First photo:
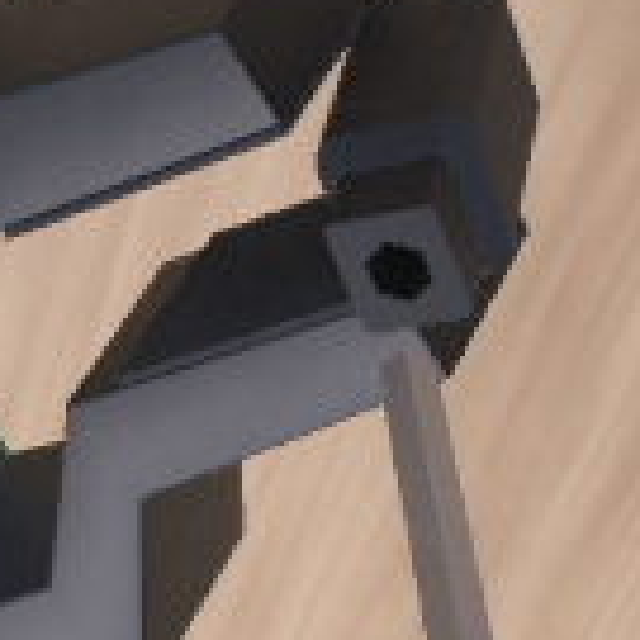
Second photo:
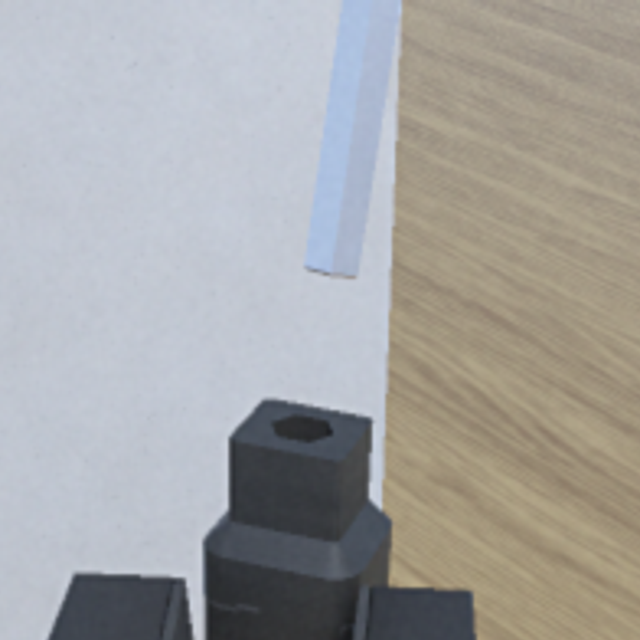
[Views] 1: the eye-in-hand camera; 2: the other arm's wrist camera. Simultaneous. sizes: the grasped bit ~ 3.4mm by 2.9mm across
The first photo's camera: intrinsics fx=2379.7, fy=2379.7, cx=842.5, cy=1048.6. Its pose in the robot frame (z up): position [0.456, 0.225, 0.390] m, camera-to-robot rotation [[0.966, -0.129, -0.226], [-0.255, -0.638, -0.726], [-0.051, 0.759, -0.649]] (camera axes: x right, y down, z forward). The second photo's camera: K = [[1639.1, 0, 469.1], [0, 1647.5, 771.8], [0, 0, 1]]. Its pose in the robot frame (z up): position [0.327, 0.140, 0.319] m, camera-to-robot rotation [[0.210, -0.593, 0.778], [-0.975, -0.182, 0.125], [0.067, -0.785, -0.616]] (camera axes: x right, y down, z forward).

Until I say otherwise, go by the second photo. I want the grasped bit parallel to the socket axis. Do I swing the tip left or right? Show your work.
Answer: Tip at x=330, y=272
10 mm back along its center line: x=360, y=76
If it were straight, that would be at x=337, y=79
The difference has a component of 22.9 px right
At about 19.52 px/mm, that's 22.9 / 19.52 = 1.2 mm
Its back end leans asin(1.2 / 10) = 7° that way, so its tip points left
Final answer: right

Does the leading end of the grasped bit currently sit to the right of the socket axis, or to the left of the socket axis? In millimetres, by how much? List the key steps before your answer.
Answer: Tip at x=330, y=272, socket at x=302, y=428
Gap along the axis ≈ 8.7 mm
Pushed straight in, it lands at x=325, y=422
Its miss has a component of 22.7 px right
Scale that way ≈ 17.54 px/mm
Offset = 22.7 / 17.54 = 1.3 mm
Final answer: 1.3 mm right

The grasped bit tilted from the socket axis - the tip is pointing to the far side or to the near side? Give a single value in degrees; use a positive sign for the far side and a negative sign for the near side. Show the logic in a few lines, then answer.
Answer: If it were straight, the grasped bit would be seen about 70° from end-on
It's seen about 82° from end-on
Its back end leans 82 - 70 = 12° to the far side, so its tip points to the near side
Final answer: -12

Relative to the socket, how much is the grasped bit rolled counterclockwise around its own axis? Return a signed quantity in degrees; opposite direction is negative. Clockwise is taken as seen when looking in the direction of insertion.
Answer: -14

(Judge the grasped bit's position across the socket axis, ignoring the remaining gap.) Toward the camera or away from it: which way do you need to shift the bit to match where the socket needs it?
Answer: Toward

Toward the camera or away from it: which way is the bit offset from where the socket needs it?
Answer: Away

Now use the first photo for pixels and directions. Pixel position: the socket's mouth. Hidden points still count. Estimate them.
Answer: x=399, y=272

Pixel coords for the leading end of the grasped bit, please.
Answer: x=407, y=375

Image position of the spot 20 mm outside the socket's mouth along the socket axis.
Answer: x=343, y=499

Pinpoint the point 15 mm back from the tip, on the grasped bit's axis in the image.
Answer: x=441, y=552

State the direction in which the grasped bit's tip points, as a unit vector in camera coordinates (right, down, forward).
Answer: [-0.23, -0.74, 0.63]

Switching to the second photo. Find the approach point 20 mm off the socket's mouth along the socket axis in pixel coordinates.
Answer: x=312, y=54

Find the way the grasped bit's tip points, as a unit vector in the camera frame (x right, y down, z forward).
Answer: [-0.19, 0.90, 0.39]

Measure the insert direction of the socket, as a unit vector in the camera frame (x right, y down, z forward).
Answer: [-0.09, 0.80, 0.59]

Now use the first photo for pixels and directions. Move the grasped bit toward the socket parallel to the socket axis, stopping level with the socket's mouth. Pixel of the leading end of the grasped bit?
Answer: x=428, y=282
